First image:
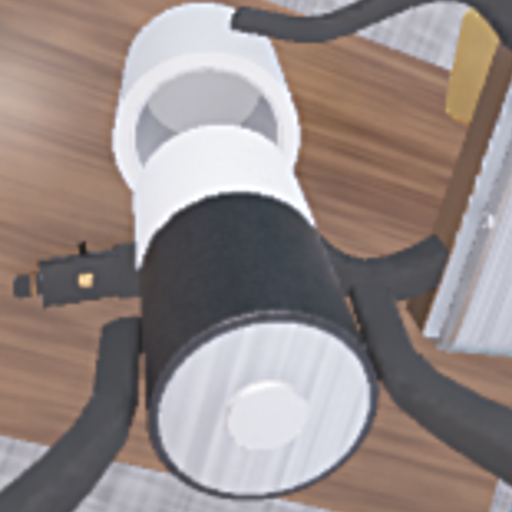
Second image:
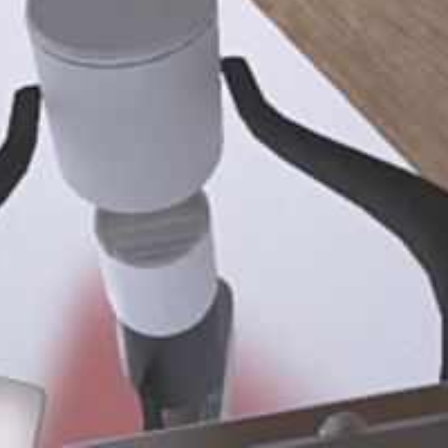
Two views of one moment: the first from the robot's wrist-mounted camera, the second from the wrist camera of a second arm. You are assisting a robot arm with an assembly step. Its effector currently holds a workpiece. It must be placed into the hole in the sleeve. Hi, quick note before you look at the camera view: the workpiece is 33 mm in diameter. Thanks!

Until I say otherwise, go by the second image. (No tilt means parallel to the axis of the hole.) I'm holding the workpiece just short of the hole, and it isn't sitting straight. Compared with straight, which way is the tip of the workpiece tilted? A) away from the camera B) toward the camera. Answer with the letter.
A
